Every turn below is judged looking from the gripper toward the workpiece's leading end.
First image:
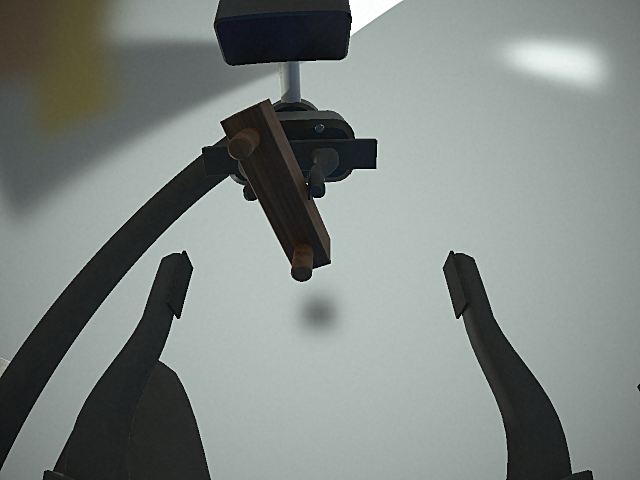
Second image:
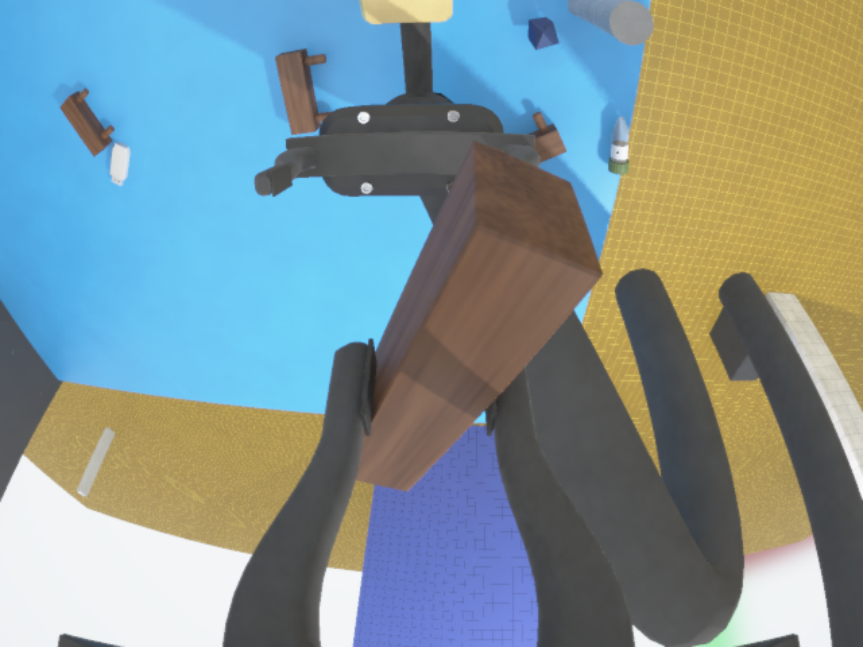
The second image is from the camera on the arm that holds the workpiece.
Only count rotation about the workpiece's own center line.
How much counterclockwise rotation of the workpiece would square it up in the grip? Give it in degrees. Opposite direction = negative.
20.4
